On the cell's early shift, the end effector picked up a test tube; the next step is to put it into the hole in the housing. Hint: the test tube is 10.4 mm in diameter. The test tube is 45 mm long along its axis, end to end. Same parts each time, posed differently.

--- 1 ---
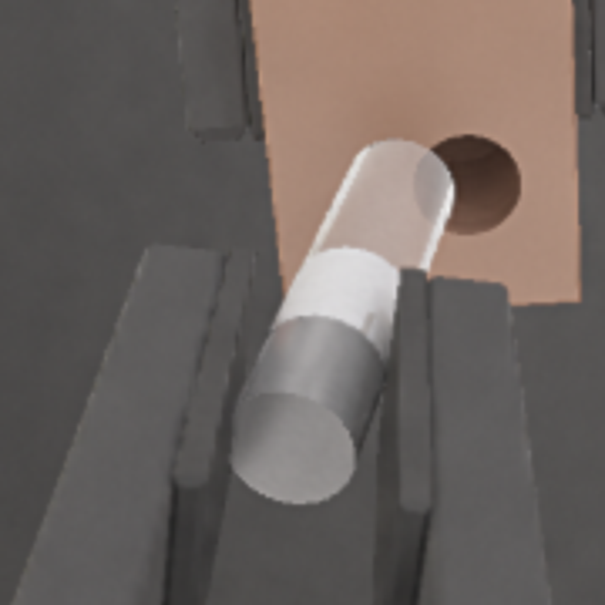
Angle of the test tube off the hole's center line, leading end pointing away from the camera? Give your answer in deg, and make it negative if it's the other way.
-4
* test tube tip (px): (402,184)
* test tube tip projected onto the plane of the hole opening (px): (403,153)
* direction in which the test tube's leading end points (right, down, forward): [0.21, -0.52, 0.83]

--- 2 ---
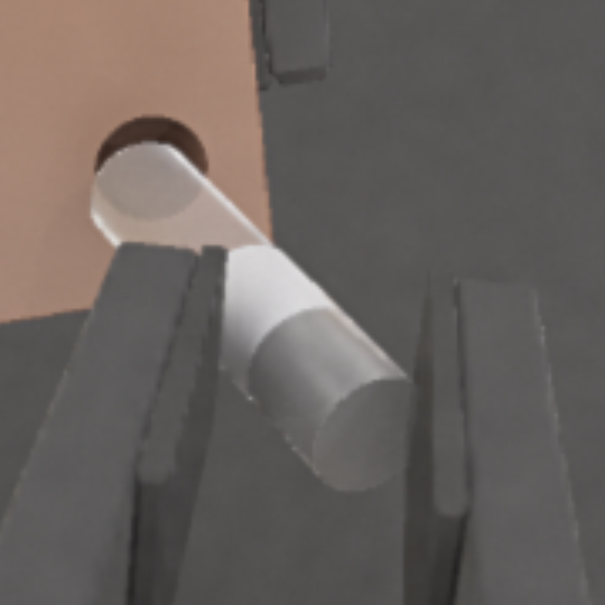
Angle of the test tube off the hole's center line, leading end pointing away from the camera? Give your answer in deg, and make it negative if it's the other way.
-9
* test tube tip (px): (137,189)
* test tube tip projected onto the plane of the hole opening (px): (132,171)
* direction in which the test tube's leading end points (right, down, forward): [-0.50, -0.49, 0.72]

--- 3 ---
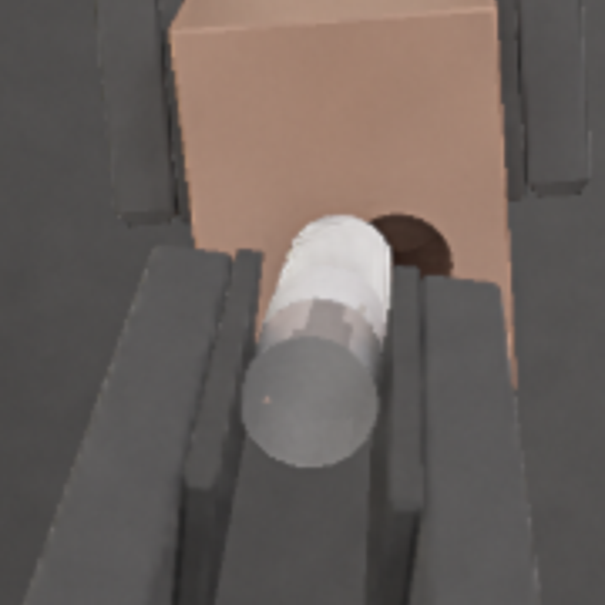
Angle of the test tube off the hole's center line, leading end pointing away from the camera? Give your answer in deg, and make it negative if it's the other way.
6
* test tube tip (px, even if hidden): (340,265)
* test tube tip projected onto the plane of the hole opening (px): (340,262)
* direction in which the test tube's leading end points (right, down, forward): [0.04, -0.27, 0.96]

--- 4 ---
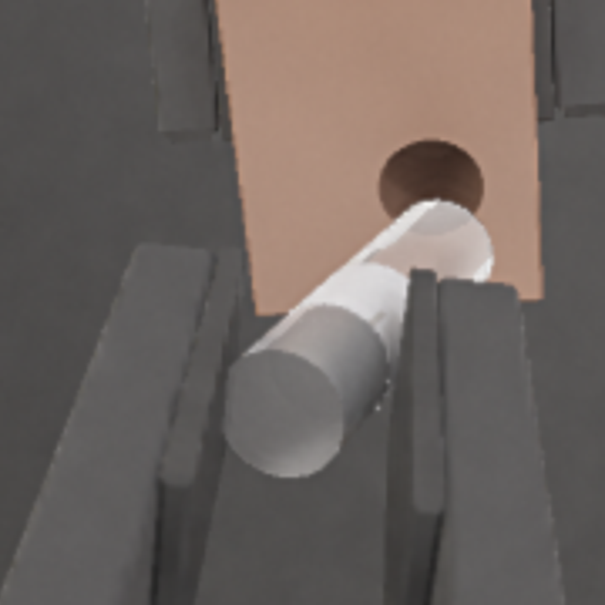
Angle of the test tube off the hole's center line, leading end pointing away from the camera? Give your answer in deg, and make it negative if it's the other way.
10
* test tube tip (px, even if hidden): (443,249)
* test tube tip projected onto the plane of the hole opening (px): (443,193)
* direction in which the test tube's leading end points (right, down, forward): [0.31, -0.32, 0.89]

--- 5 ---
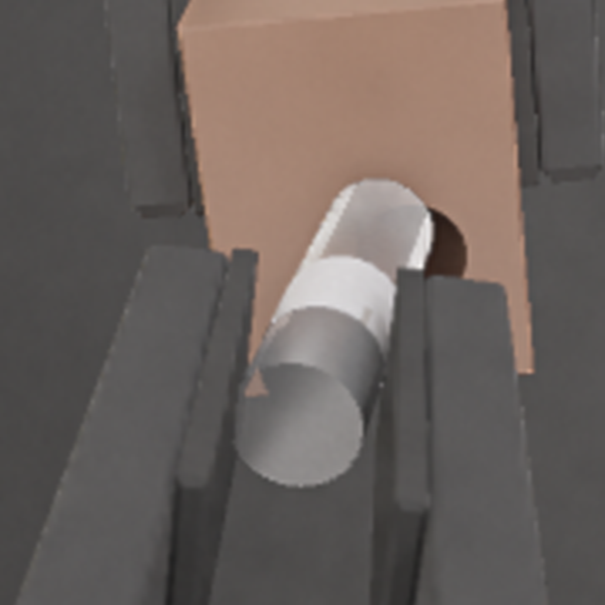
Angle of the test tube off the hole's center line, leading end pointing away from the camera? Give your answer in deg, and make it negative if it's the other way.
1
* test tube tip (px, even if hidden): (380,226)
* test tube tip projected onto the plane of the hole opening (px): (380,223)
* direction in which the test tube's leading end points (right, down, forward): [0.15, -0.39, 0.91]

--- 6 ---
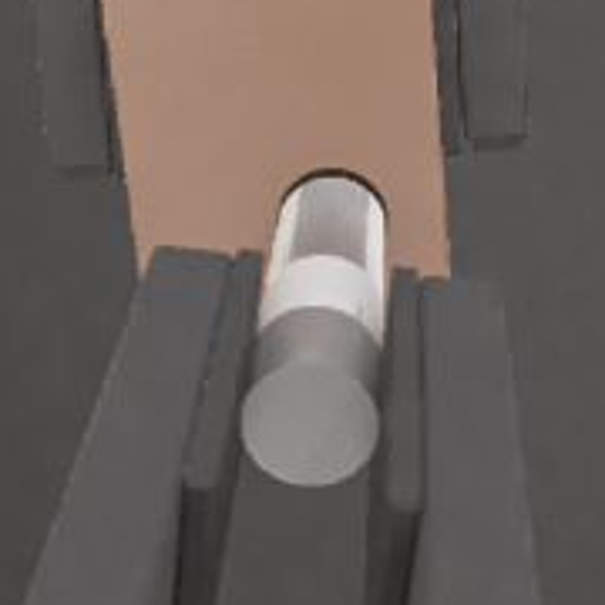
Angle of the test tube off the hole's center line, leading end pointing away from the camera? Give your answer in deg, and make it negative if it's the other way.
0
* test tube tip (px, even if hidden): (332,224)
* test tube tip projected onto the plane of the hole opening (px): (332,220)
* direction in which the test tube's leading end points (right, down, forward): [0.02, -0.40, 0.92]

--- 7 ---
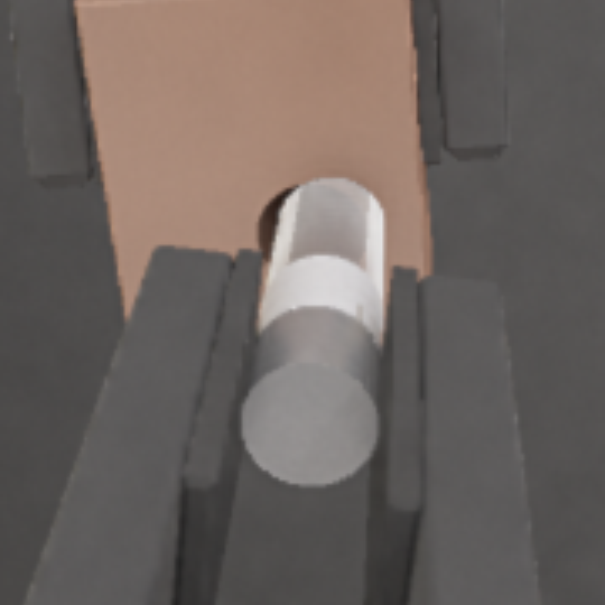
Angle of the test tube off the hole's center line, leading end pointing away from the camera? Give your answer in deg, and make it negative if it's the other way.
5
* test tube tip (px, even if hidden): (332,224)
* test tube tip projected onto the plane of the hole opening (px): (332,222)
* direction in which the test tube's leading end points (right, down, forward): [0.02, -0.40, 0.92]
